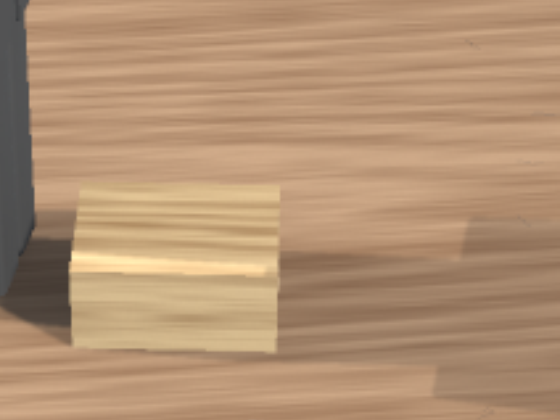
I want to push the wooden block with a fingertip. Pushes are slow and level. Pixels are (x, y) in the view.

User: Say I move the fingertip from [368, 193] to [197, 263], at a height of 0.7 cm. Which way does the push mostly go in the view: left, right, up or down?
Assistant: left

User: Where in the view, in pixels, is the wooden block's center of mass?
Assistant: [177, 265]

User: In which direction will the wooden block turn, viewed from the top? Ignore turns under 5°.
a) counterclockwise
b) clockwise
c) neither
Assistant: c
